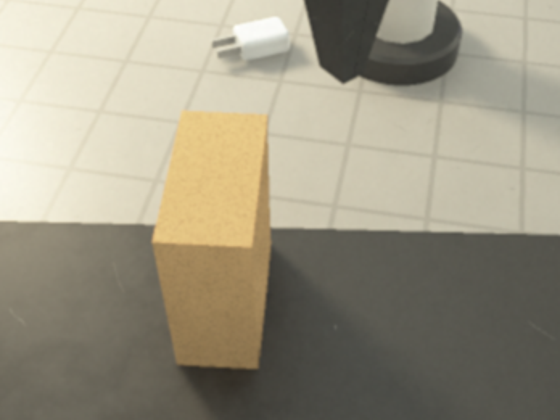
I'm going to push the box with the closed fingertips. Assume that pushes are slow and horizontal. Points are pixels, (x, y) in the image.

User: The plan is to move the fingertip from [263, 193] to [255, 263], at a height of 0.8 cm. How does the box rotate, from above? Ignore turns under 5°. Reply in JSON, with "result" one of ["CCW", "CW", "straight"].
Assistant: {"result": "CW"}
